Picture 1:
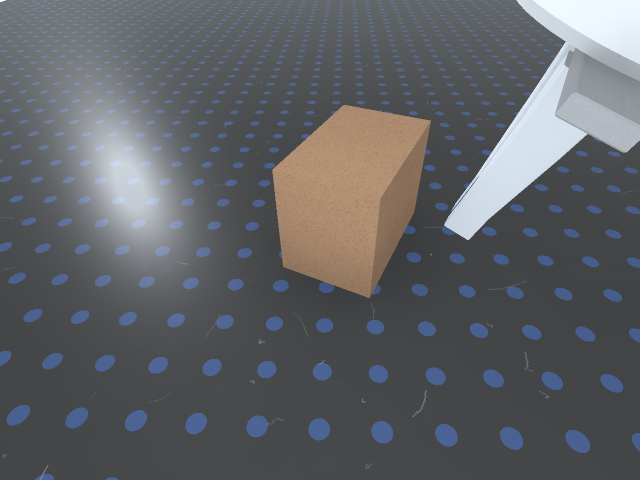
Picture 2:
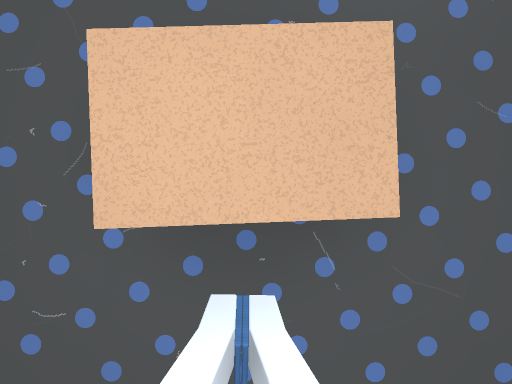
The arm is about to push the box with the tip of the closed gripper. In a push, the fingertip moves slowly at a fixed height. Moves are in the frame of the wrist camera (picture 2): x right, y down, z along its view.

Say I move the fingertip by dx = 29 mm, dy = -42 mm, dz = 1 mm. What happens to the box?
It slides, and turns counterclockwise by about 20° (seen from above).

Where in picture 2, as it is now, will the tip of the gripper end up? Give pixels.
(331, 182)

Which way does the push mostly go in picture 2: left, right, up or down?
up

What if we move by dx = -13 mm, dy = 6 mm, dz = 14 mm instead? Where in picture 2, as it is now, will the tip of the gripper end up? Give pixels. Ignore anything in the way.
(206, 317)

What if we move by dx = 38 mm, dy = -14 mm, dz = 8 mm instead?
(356, 263)

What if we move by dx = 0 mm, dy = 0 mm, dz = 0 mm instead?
(242, 312)

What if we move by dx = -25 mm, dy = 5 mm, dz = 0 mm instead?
(164, 327)
